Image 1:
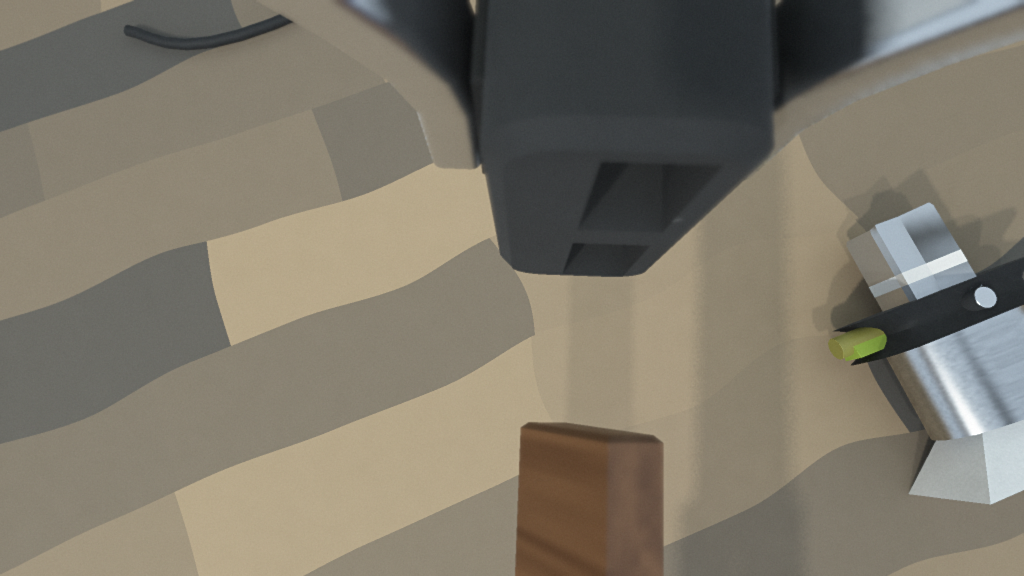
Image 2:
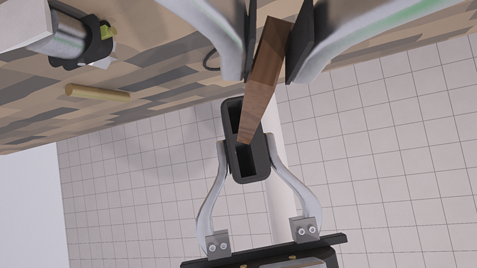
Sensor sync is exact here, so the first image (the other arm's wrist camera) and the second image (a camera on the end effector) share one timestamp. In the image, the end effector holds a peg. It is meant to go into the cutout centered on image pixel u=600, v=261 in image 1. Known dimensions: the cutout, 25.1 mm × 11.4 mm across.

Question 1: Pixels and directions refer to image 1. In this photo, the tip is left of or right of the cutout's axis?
left
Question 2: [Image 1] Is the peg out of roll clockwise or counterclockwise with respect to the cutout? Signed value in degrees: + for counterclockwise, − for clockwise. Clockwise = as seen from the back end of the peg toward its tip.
-28
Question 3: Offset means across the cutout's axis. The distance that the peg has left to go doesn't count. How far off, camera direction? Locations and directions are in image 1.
15 mm too close to the camera.
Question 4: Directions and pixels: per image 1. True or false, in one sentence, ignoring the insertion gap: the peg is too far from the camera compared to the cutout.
False, it is not too far from the camera.
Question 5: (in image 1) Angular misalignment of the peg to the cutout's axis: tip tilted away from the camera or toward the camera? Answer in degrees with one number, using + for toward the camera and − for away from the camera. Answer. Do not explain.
0
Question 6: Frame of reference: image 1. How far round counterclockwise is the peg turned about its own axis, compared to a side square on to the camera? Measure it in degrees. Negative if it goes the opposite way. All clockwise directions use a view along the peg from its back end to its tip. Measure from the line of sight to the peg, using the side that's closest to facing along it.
-34
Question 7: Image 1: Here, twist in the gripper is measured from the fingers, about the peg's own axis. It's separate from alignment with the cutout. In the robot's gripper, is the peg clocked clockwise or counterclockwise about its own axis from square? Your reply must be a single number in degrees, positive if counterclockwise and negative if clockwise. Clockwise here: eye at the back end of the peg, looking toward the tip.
-15
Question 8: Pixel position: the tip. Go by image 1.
(585, 428)
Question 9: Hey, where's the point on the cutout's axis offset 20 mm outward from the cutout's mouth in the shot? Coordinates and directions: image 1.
(598, 382)
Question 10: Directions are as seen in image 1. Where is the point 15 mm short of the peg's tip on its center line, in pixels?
(582, 544)
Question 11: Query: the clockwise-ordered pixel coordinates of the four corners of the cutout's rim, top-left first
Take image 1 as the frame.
(572, 242), (650, 245), (622, 276), (562, 273)
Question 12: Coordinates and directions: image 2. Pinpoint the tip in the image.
(247, 127)
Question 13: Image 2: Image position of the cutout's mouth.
(236, 116)
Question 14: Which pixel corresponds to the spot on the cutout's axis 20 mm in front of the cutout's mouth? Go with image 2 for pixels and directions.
(237, 109)
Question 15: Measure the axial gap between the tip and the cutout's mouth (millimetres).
26 mm
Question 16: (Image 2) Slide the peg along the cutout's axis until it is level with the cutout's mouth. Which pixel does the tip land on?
(245, 134)
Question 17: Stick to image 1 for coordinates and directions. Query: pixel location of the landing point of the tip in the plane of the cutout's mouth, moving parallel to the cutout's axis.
(589, 240)
